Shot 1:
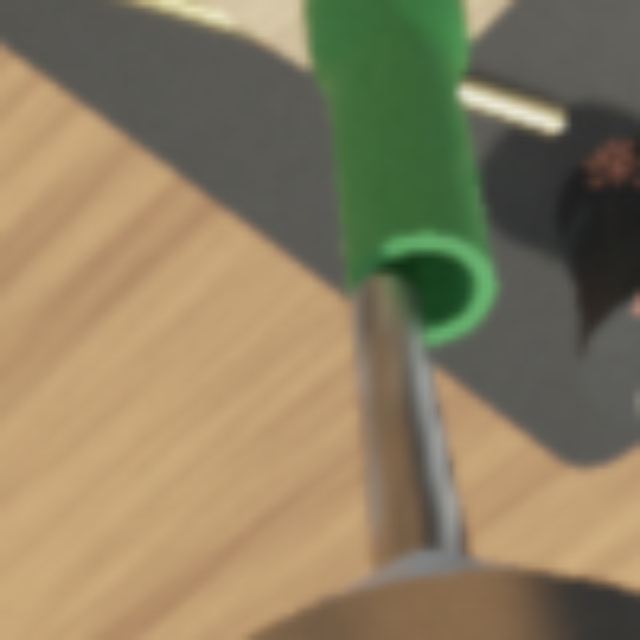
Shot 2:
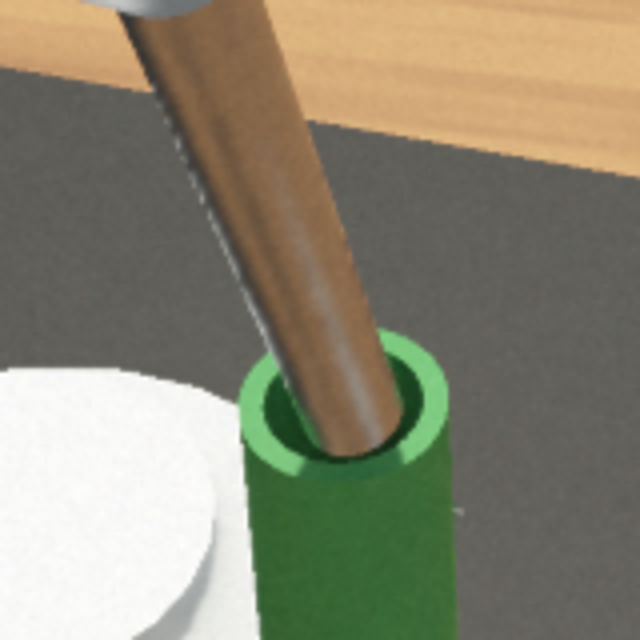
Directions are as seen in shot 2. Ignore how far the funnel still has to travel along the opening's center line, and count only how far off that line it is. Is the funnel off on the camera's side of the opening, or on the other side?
the camera's side

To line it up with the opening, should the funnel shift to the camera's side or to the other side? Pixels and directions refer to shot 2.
the other side

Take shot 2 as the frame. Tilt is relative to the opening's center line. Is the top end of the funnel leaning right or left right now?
Left

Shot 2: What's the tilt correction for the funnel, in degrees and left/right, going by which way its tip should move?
11° left

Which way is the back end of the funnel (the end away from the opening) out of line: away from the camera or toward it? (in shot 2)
Toward it
